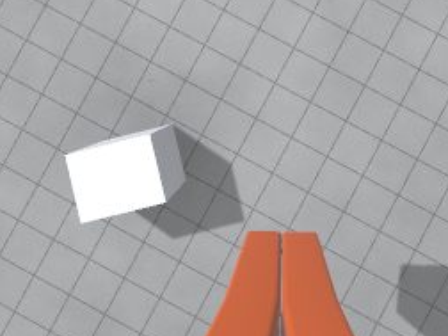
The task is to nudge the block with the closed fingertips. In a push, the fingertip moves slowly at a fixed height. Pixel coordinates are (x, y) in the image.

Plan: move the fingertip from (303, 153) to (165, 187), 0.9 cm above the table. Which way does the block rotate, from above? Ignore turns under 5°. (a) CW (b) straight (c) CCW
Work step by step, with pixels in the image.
In the image, it goes mostly left.
The center of mass is at (131, 168). Projected to the push's height, it's at (136, 165).
The push's line passes below the center of mass.
Pushing left, below the center of mass, turns it clockwise.
Answer: a
